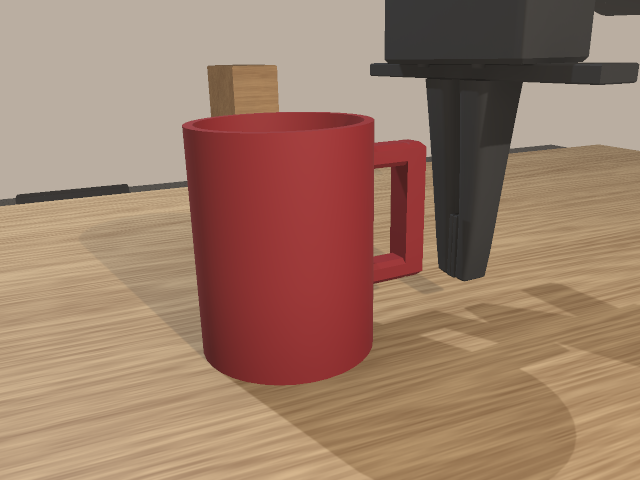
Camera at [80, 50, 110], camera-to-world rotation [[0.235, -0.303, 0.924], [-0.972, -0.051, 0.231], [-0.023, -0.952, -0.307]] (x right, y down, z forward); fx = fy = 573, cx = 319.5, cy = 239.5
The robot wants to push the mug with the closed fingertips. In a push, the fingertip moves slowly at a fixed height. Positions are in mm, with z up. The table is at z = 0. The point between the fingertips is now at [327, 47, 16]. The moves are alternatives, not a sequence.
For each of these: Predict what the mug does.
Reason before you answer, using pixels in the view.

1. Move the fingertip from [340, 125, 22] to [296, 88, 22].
Center of mass: [299, 247]
Path: [300, 242] to [359, 279]
Looking along the push, its line passes 24 mm left of the center of mass.
Pushing on the left turns it clockwise.
Answer: It slides, and turns clockwise by about 40° (seen from above).

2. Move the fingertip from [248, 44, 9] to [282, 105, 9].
Center of mass: [299, 247]
Path: [468, 383] to [311, 321]
Looking along the push, its line passes 1 mm left of the center of mass.
That leaves almost no lever to turn it.
Answer: It slides along with almost no turn.
